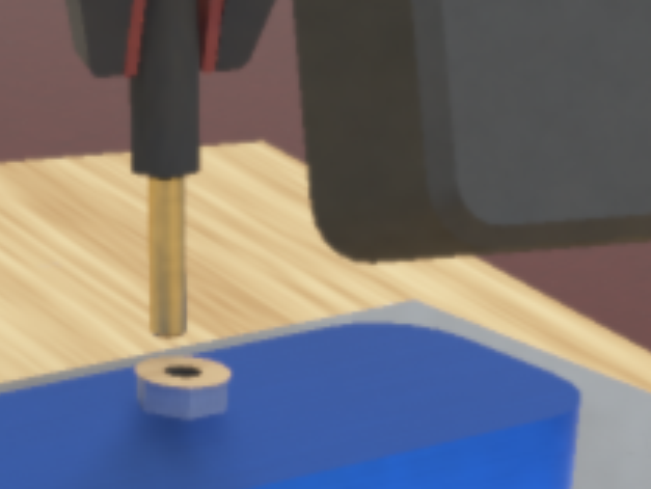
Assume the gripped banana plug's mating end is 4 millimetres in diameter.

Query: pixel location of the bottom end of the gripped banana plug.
[168, 335]
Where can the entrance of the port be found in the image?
[182, 371]
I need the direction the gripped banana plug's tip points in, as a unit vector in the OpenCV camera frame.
[0.02, 0.97, 0.25]
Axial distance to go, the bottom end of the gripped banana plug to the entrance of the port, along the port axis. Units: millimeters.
2.8 mm
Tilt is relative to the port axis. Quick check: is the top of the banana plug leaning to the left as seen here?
Yes.
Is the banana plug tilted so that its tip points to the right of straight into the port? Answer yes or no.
yes
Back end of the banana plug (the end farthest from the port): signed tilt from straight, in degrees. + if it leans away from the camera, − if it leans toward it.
5.4°
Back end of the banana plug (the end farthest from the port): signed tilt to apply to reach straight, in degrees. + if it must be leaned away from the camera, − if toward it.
-5.4°
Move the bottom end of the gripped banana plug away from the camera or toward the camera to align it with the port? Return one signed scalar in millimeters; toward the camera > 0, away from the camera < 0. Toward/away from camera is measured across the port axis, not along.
3.6
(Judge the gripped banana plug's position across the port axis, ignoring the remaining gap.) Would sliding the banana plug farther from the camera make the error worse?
Yes
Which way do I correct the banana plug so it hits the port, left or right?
right
